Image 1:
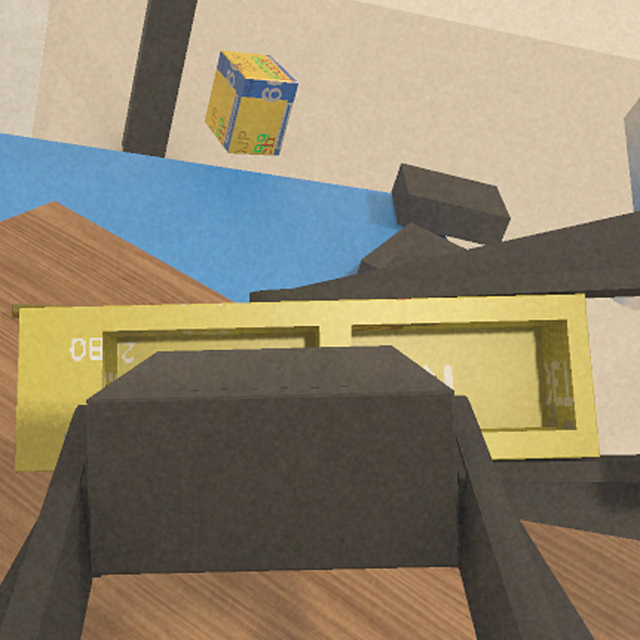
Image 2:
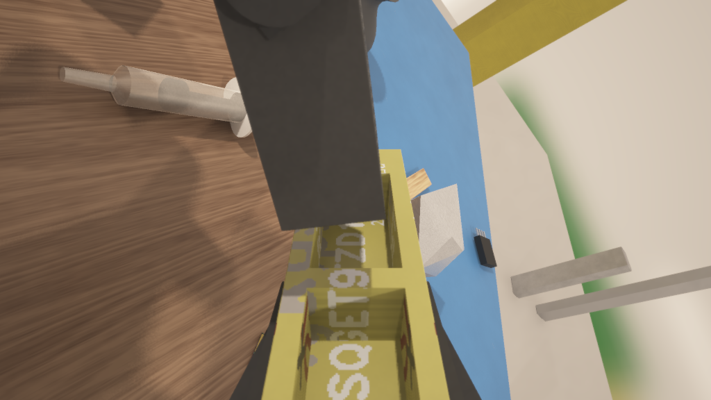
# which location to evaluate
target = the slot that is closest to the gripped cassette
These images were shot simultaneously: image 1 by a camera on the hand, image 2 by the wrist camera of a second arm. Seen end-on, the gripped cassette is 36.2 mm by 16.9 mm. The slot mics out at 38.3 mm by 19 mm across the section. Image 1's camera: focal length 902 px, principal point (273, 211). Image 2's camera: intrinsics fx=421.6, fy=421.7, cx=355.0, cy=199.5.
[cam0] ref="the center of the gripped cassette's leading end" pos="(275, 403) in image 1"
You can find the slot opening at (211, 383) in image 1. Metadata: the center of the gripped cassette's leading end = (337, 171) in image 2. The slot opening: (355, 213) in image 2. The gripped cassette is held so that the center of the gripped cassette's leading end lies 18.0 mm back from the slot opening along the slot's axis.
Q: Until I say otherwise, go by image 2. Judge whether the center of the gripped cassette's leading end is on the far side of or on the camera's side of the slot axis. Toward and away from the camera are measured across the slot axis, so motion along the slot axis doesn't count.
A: Camera's side

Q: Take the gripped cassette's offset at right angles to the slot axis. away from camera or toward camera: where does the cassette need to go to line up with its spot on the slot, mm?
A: away from camera, 11.0 mm

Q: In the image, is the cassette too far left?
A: Yes

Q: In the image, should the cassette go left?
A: No

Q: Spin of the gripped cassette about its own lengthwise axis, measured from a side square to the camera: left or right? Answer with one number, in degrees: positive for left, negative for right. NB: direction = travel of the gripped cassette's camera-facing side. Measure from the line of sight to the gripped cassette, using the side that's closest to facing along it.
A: 7.2

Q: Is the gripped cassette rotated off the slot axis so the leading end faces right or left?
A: Right

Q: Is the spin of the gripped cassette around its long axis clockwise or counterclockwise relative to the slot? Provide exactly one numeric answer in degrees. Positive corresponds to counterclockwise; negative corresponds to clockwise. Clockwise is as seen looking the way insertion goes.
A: 0.0

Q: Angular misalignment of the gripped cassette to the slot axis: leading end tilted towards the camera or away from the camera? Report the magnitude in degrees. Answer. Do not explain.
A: Towards, 1.1°

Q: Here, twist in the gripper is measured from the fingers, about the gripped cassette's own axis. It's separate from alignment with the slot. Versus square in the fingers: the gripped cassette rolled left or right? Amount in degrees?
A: Right, 0.1°
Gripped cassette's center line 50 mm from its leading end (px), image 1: (272, 480)
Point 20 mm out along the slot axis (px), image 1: (203, 381)
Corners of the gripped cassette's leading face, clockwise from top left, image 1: (157, 351), (391, 345), (395, 456), (159, 462)
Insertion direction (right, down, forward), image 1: [0.00, 0.20, 0.98]
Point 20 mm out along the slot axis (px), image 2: (355, 137)
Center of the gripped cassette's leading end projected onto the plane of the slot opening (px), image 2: (339, 242)
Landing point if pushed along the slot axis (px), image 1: (275, 402)
